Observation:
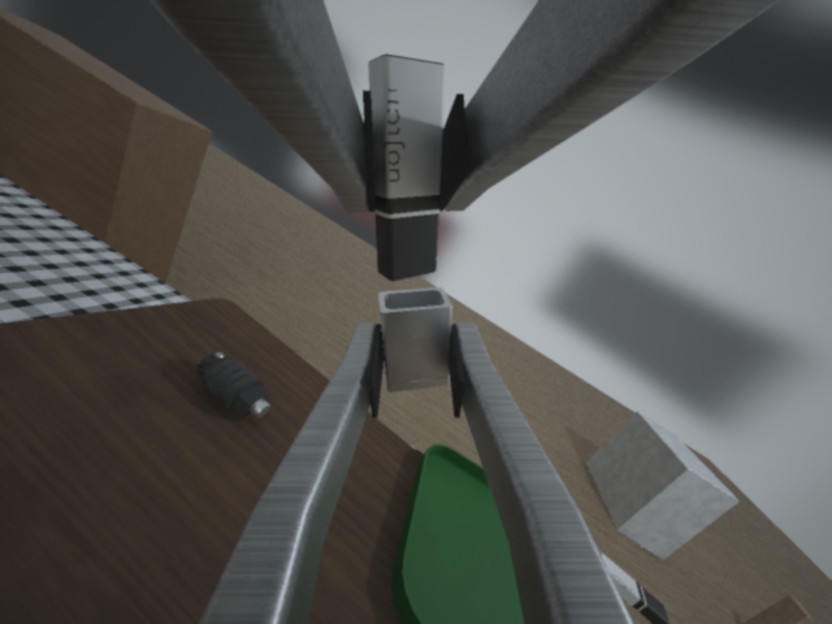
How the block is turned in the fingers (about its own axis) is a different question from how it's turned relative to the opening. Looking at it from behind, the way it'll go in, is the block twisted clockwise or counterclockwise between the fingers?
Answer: counterclockwise
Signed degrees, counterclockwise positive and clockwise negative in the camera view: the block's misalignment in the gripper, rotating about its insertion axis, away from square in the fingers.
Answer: 23.2°
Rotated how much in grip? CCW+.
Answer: +23.2°
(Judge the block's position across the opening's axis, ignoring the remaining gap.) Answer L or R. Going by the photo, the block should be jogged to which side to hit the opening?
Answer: R
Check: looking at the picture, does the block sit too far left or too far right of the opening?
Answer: Too far left
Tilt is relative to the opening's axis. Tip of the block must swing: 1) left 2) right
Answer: 2
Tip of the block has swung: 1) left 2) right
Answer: 1
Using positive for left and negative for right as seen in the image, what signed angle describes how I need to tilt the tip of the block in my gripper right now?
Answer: -2.1°
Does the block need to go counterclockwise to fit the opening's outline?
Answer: No
